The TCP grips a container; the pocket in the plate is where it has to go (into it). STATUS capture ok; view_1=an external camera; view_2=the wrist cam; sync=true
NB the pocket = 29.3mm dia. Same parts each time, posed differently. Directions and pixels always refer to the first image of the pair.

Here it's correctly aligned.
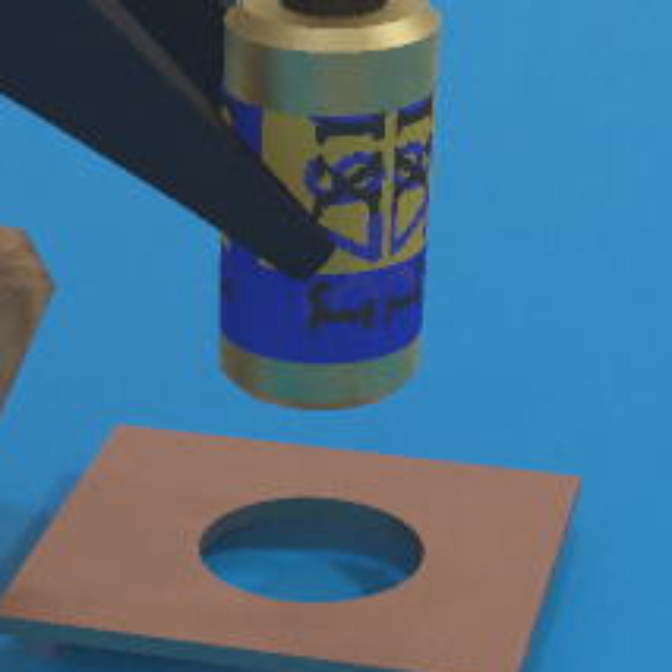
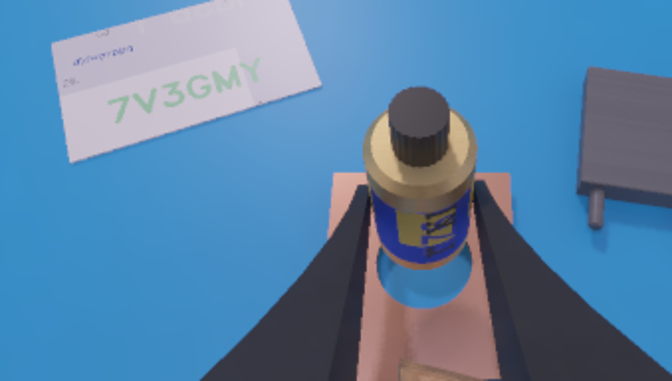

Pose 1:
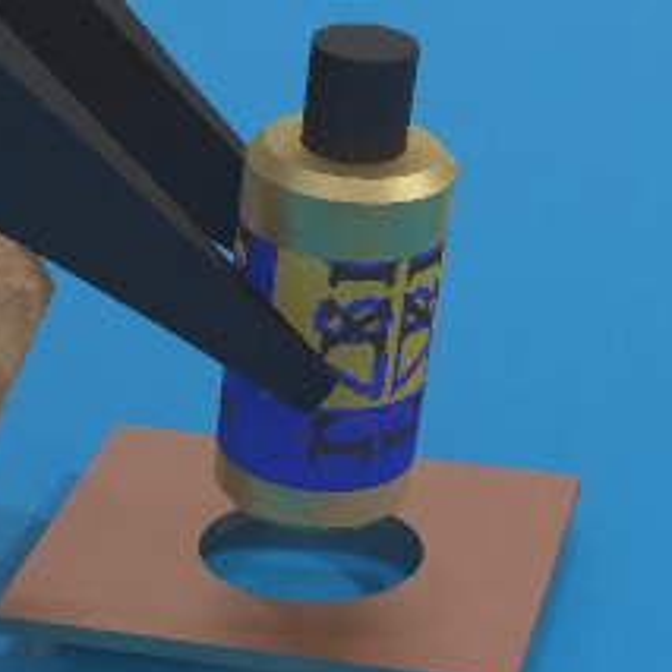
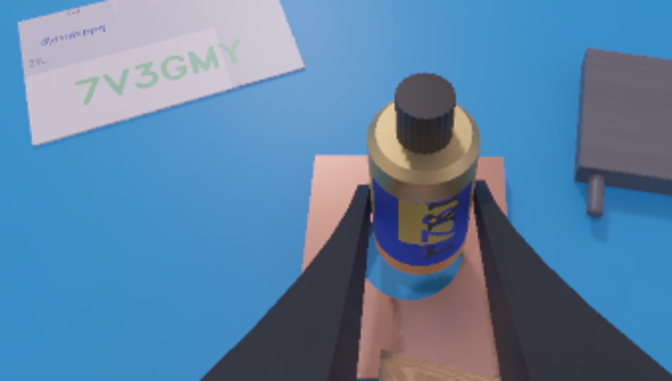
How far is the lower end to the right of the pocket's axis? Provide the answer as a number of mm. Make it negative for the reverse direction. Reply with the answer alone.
0

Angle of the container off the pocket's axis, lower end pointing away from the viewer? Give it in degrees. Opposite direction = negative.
3

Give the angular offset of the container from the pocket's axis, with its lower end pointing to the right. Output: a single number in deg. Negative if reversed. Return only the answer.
-4

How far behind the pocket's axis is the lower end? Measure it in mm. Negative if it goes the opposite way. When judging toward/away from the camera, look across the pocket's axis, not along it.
-3

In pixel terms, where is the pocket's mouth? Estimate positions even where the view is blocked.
(310, 548)

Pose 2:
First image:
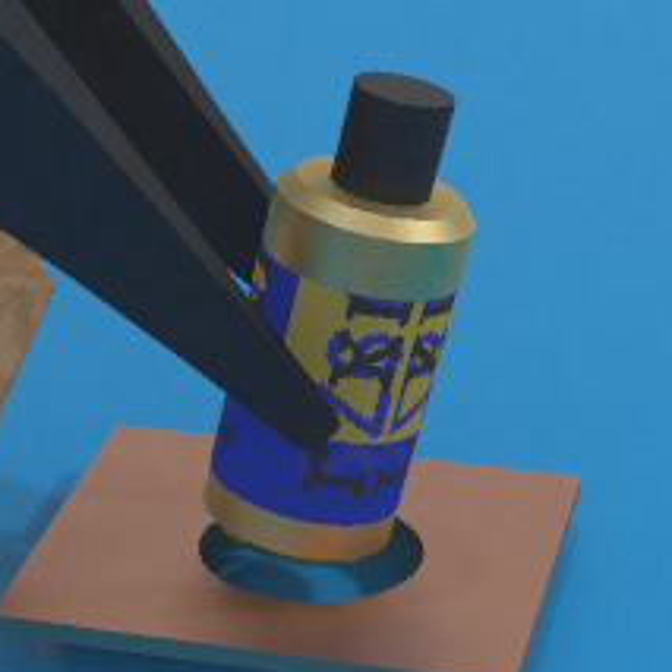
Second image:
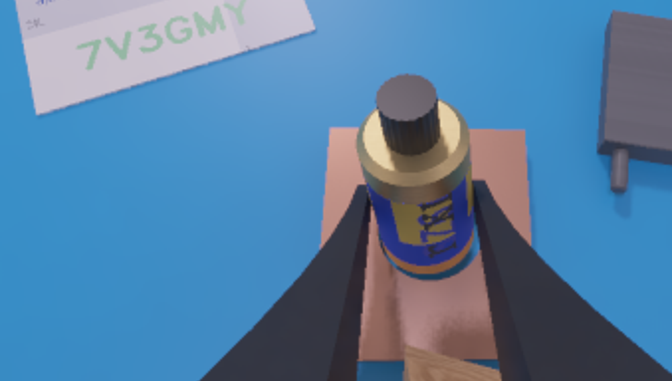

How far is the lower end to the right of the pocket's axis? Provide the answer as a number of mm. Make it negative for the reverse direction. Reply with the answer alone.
-2

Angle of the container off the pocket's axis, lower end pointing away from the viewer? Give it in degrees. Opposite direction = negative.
-2

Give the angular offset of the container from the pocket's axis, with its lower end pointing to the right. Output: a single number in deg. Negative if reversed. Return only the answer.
-11

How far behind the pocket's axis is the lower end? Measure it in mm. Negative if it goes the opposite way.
1

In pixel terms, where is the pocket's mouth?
(310, 548)

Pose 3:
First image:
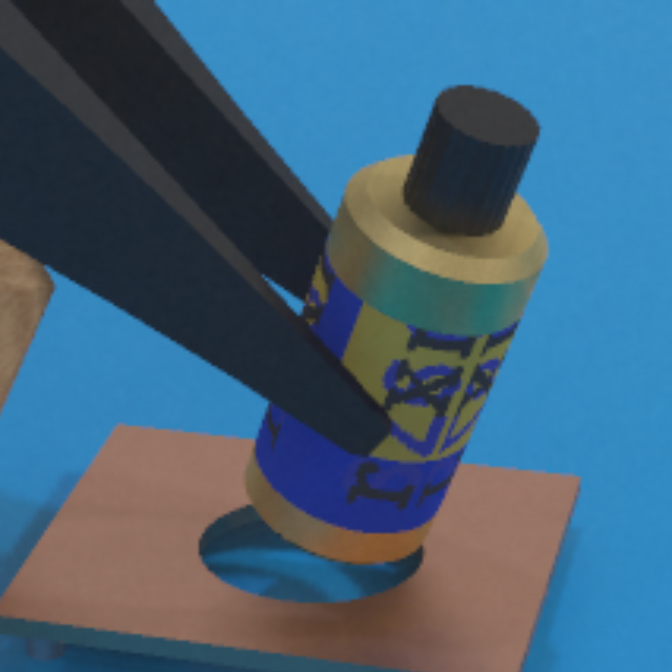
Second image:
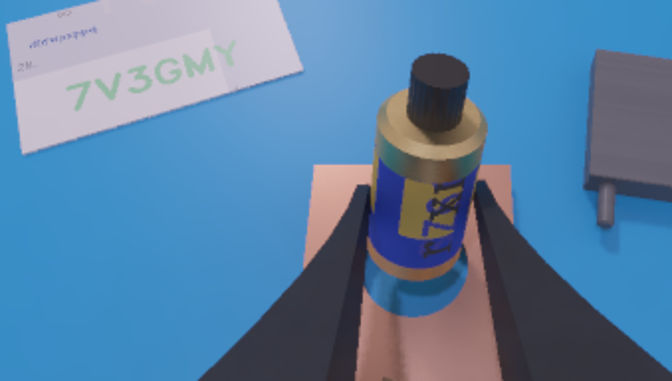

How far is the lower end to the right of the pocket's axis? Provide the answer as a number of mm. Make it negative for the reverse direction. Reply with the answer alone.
3

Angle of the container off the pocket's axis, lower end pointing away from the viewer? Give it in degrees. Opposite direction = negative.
10

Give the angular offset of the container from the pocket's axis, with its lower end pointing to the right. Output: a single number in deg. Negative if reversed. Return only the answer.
-15

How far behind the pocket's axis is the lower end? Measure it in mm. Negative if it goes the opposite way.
0

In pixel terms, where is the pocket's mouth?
(310, 548)

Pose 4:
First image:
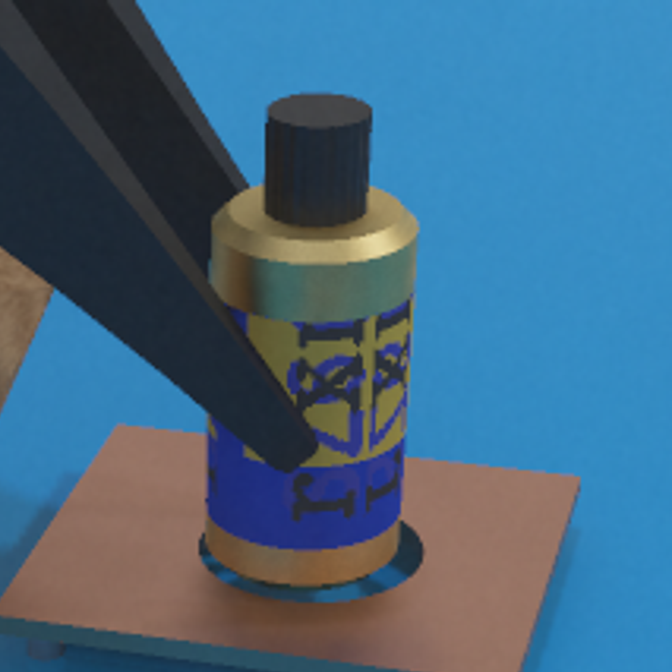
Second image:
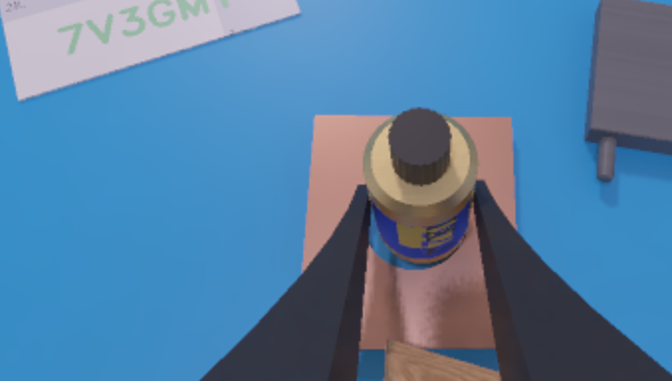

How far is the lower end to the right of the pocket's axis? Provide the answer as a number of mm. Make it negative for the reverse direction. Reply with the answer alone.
-1

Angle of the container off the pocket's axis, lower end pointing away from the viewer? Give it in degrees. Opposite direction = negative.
0

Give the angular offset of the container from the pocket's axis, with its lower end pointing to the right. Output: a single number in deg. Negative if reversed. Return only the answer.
0

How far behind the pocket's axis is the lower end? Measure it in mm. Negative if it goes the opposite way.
-2

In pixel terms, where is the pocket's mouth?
(310, 548)

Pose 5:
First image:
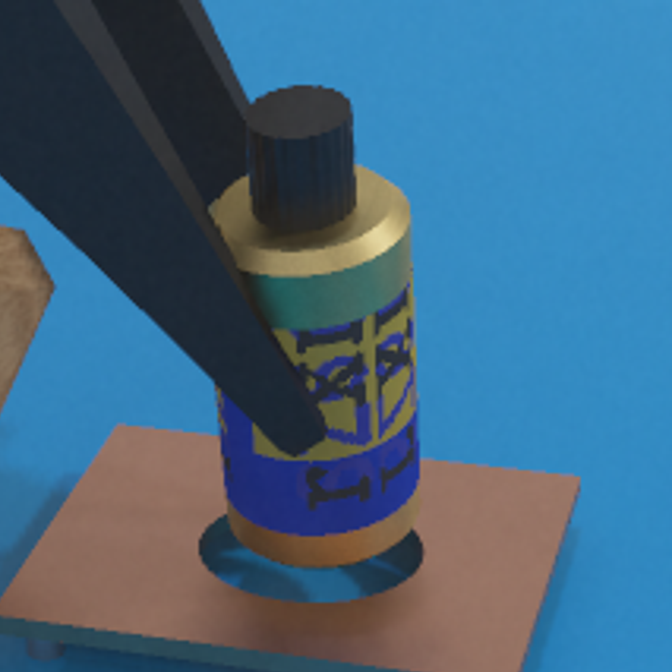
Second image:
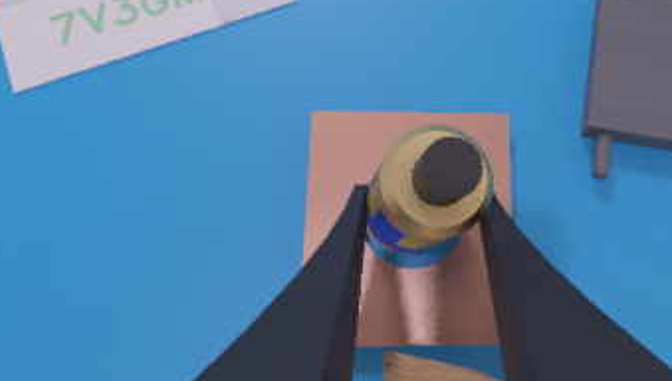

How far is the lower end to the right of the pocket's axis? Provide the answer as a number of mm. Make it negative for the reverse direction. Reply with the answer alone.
2

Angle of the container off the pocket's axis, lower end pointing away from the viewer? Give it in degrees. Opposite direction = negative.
10

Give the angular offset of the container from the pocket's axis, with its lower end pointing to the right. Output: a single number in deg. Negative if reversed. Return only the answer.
5

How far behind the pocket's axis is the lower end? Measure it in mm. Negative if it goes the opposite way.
2

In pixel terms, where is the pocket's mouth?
(310, 548)
